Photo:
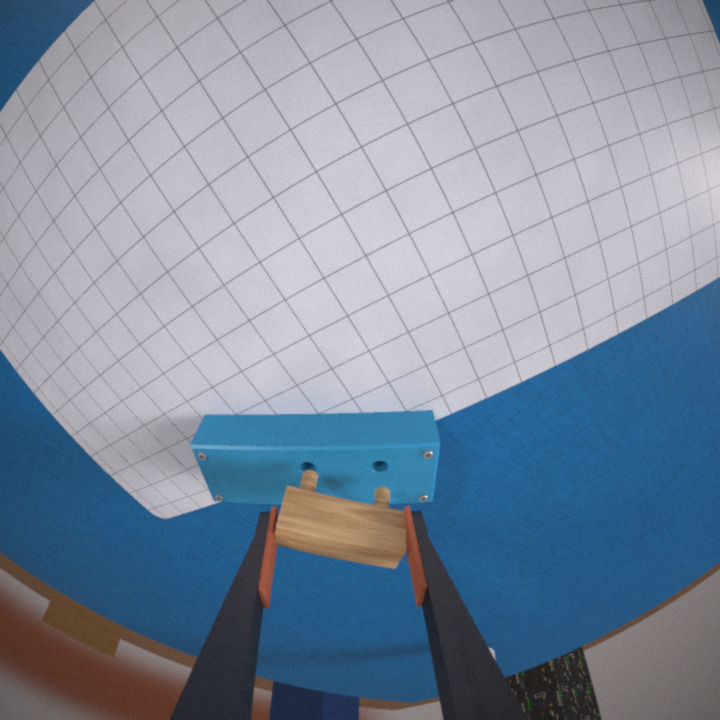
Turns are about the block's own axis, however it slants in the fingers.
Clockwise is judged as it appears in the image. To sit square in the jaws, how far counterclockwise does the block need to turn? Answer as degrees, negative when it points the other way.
12

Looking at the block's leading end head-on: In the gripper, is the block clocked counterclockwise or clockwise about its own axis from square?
counterclockwise
